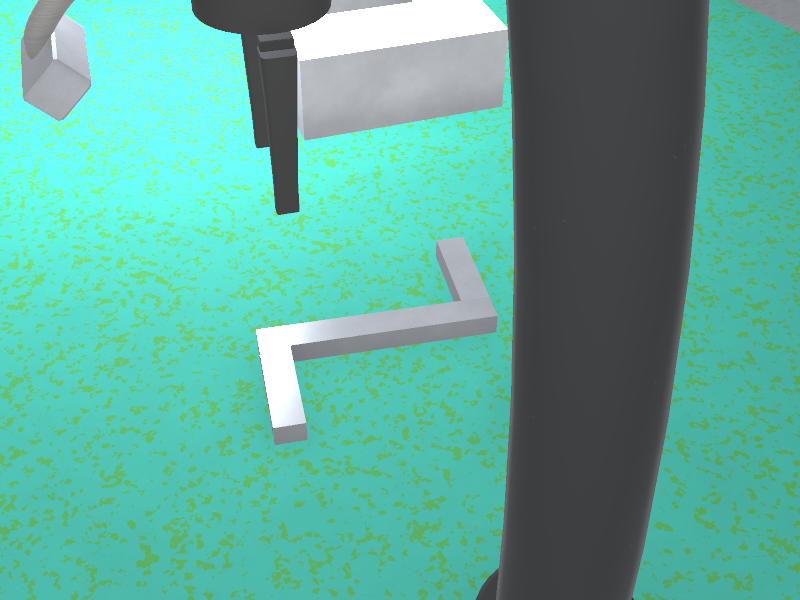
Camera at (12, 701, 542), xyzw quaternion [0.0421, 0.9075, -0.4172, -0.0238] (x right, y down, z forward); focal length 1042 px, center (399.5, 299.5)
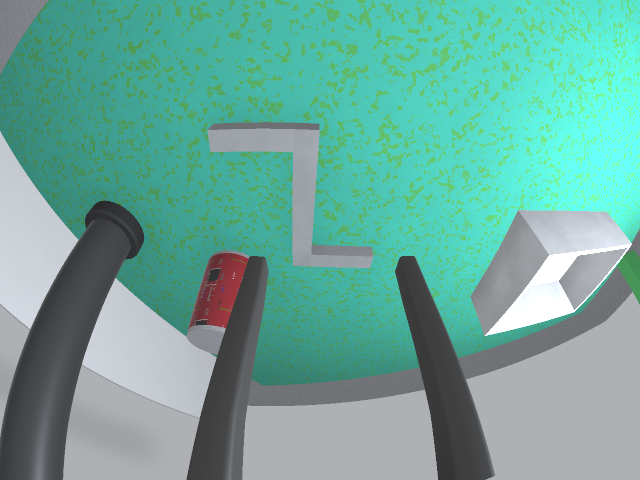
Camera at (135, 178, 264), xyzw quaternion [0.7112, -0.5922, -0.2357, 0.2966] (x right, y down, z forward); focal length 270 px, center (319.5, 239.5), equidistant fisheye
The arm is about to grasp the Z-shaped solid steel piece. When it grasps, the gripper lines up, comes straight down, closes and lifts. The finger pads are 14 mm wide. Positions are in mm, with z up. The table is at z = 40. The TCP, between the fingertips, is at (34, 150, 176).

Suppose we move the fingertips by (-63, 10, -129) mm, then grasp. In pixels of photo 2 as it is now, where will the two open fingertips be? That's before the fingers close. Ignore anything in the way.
(270, 206) and (336, 206)

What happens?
It's held firmly, and lifts cleanly.

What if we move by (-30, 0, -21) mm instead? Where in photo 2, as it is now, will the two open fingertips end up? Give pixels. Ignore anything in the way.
(269, 270) and (372, 270)

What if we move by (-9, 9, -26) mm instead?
(257, 240) and (368, 240)
